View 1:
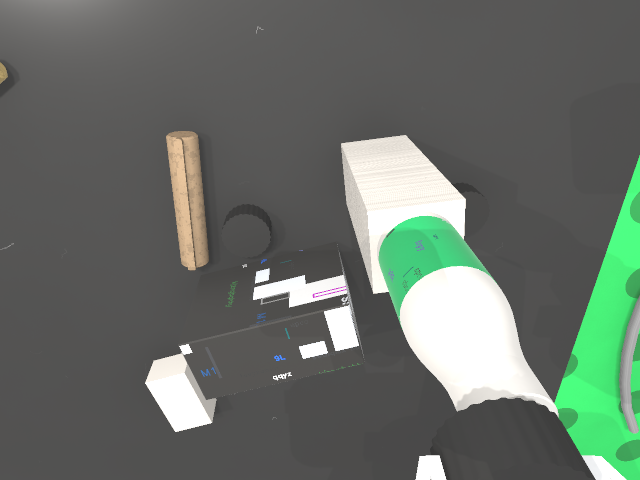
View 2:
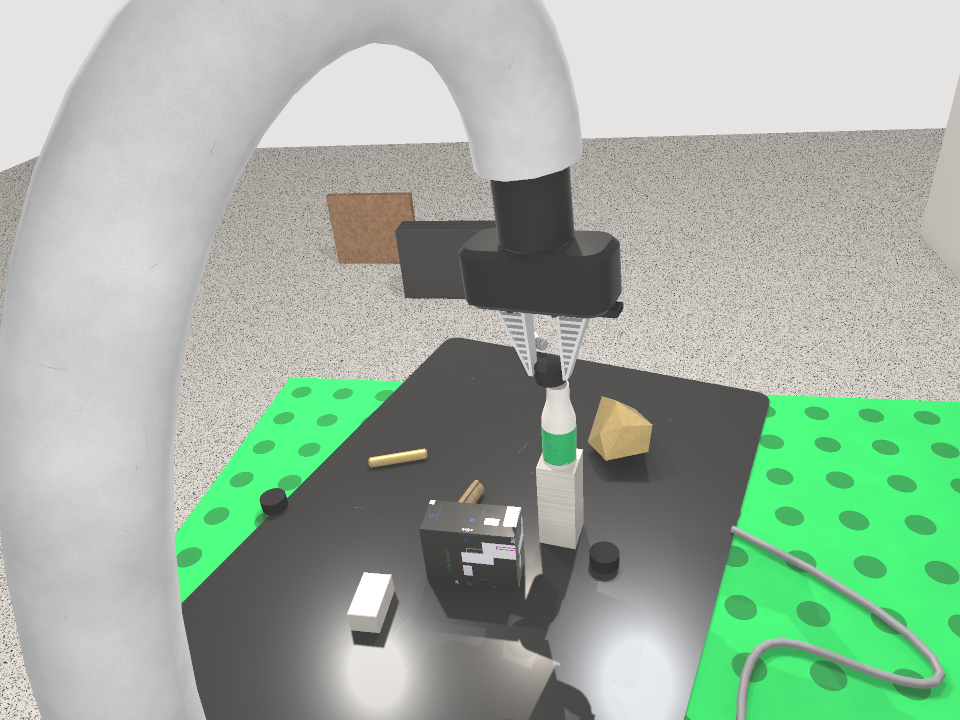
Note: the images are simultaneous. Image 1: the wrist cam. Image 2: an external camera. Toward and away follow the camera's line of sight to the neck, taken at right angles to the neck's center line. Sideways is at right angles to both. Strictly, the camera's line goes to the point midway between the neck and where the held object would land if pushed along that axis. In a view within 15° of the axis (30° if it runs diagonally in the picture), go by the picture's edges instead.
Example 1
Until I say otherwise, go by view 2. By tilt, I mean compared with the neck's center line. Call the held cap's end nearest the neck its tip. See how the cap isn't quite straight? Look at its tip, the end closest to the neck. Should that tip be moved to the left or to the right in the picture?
Left
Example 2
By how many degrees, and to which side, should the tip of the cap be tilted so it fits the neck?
3° to the left
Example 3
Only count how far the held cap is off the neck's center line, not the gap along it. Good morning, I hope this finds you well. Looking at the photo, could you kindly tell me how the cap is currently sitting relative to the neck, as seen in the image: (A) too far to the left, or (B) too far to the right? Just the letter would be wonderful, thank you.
A
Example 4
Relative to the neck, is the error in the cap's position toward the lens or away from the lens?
Away from the lens
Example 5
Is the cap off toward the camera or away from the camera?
away from the camera
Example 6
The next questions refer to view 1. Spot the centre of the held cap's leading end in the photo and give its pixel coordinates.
(496, 445)
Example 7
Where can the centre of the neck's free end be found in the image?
(513, 427)
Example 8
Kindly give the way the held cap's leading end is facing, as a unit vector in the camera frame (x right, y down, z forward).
[0.00, -0.45, 0.89]
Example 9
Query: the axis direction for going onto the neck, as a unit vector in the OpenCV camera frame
[-0.06, -0.45, 0.89]
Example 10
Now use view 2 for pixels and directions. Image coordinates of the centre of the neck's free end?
(557, 383)
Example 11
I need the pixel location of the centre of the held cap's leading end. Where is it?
(551, 379)
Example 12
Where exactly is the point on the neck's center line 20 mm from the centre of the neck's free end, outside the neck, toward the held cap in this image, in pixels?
(556, 362)
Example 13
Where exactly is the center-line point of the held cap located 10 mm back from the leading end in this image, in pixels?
(550, 368)
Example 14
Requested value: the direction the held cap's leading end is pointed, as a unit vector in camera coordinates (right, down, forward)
[0.13, 0.86, 0.50]
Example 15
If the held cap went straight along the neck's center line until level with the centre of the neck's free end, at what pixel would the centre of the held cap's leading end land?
(551, 382)
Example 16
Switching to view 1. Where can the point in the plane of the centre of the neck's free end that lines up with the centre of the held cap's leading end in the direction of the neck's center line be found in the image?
(489, 430)
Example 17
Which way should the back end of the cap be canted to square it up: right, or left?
It should be canted right.
